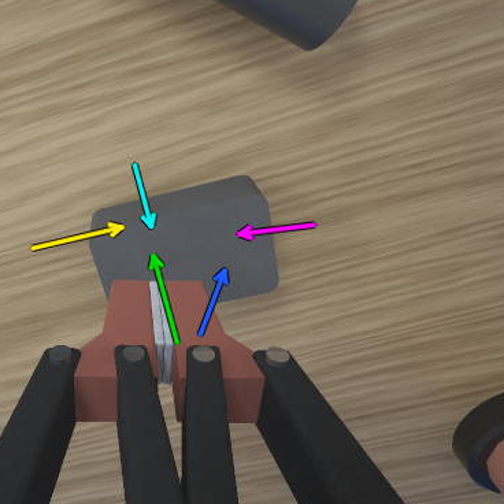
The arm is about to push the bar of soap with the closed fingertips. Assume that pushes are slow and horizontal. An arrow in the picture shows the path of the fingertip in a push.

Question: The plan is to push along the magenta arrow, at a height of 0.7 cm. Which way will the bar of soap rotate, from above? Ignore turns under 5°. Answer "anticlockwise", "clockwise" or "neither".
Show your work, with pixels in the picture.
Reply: The push goes from [313, 224] to [239, 234].
In the picture, it goes mostly left.
The center of mass is at [182, 250]. Projected to the push's height, it's at [181, 243].
The push's line passes through the center of mass.
Pushing left, through the center of mass, slides it with almost no turn.
Answer: neither
